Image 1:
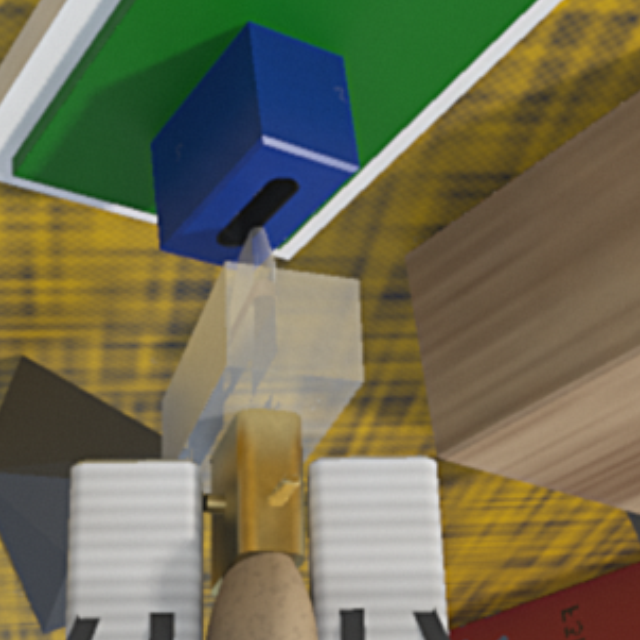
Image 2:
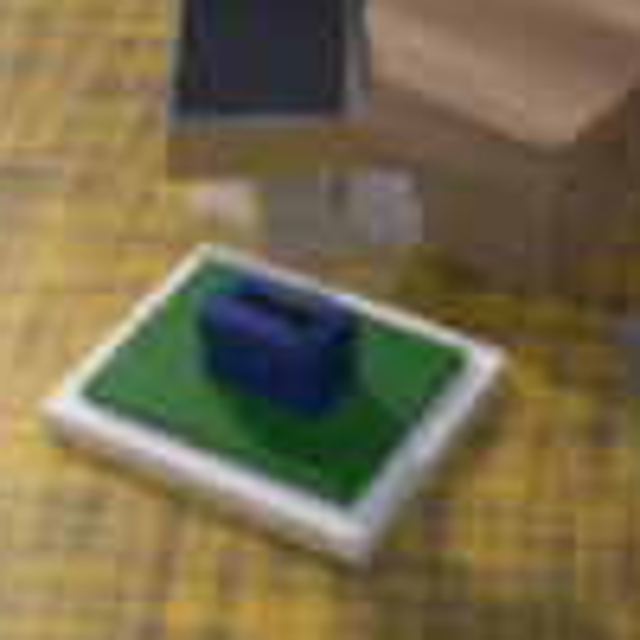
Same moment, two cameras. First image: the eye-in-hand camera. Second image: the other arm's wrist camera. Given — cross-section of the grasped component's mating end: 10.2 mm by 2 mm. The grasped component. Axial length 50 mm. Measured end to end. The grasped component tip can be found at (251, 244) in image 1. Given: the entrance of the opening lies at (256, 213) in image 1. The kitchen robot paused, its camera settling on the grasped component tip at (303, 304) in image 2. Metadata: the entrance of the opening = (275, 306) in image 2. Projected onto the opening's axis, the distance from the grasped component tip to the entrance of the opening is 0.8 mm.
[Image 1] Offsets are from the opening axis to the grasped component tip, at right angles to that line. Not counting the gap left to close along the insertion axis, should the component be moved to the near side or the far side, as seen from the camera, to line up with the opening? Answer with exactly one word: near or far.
near
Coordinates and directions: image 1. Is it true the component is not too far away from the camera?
No
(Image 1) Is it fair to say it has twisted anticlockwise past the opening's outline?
Yes
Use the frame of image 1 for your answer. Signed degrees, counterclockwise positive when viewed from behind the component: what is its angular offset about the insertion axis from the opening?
+17
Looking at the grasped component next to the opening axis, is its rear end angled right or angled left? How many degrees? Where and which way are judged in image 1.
Left, 5°
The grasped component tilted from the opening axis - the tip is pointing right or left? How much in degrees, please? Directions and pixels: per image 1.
Right, 5°
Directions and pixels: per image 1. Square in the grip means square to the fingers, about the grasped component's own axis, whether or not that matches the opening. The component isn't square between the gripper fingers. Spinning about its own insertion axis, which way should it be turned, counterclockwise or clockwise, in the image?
counterclockwise
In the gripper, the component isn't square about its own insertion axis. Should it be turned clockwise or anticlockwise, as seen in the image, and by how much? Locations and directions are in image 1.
anticlockwise, 15°
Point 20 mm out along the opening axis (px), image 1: (279, 413)
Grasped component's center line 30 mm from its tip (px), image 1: (256, 551)
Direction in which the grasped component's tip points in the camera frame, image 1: [-0.03, -0.93, 0.36]
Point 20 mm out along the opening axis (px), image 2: (266, 184)
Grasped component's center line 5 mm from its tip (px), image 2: (301, 277)
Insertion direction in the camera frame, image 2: [-0.06, 0.58, 0.82]
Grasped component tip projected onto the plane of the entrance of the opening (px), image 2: (303, 308)
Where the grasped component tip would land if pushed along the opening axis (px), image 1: (250, 237)
